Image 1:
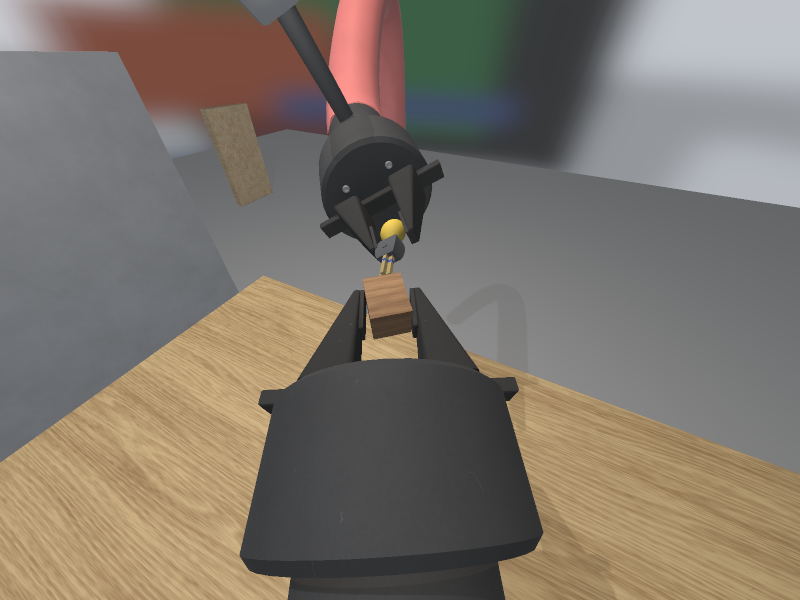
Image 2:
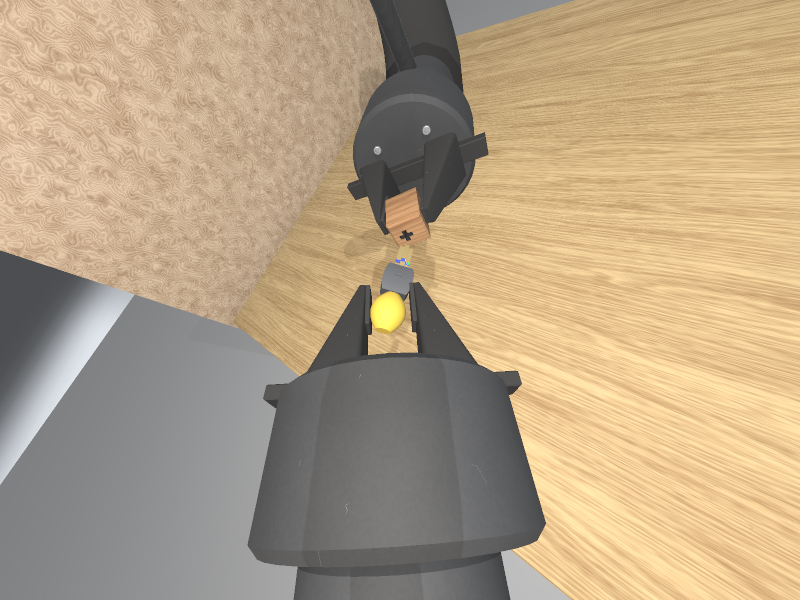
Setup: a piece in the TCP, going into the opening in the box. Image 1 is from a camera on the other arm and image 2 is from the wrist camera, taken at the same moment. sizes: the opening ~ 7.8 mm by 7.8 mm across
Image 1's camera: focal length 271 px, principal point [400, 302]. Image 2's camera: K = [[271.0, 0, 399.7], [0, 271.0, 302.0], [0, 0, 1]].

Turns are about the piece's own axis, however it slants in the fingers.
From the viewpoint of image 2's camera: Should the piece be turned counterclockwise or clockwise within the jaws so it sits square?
Counterclockwise
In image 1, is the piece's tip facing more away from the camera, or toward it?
Toward
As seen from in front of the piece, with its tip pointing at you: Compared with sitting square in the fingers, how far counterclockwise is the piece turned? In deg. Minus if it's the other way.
10
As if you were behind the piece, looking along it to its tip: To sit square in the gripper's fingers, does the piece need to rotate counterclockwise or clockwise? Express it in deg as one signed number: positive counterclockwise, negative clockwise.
10
